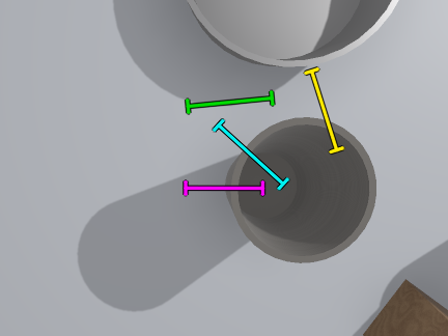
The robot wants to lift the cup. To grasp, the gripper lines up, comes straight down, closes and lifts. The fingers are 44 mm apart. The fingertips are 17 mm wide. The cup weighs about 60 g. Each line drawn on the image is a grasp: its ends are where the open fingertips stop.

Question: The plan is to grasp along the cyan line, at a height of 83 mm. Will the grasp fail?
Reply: No
